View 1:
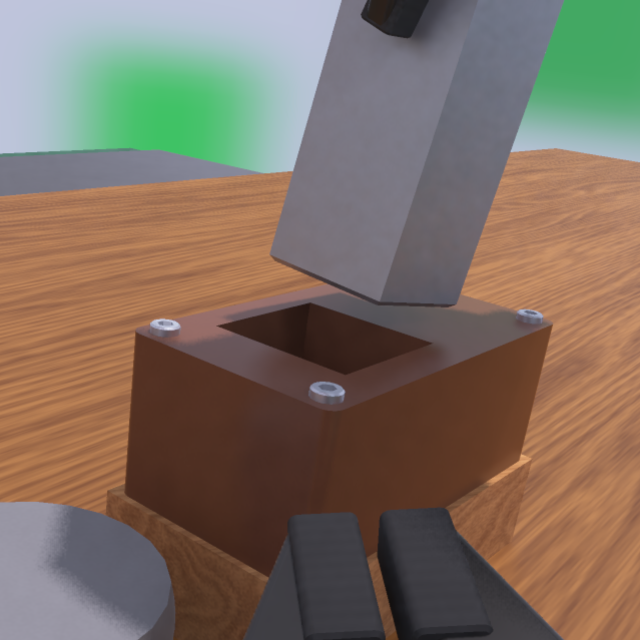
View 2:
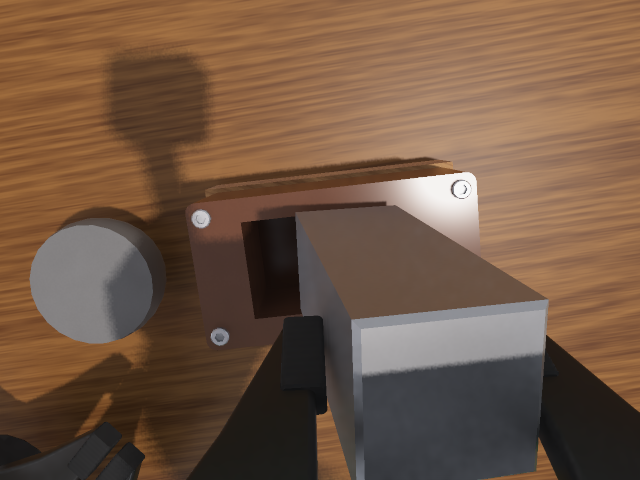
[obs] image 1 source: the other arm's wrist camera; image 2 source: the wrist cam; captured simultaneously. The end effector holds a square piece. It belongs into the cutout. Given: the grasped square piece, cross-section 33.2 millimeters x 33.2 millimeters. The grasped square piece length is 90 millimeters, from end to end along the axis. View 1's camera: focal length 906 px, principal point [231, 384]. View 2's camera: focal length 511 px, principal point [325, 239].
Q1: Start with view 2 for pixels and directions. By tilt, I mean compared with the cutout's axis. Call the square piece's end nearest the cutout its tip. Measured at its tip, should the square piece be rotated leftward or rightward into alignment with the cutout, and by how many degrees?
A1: Rightward, 9°
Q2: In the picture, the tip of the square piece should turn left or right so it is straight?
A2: right
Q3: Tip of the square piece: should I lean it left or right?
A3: Right.
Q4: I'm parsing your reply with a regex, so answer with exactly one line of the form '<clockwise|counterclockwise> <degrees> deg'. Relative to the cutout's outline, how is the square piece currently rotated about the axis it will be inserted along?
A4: clockwise 4 deg
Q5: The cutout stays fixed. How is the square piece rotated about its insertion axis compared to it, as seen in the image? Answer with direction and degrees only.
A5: clockwise 4 degrees
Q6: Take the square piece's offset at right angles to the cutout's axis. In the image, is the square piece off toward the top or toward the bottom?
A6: Top
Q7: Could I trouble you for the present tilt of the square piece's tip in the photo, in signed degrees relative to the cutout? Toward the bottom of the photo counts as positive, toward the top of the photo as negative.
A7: -3°
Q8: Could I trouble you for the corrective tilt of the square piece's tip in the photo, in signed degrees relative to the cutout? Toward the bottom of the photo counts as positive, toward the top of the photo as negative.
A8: +3°
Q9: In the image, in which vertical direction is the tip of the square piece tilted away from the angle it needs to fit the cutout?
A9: Up
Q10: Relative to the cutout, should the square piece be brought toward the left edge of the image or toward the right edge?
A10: It should be brought toward the left edge.
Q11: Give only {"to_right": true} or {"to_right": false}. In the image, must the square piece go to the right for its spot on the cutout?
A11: {"to_right": false}
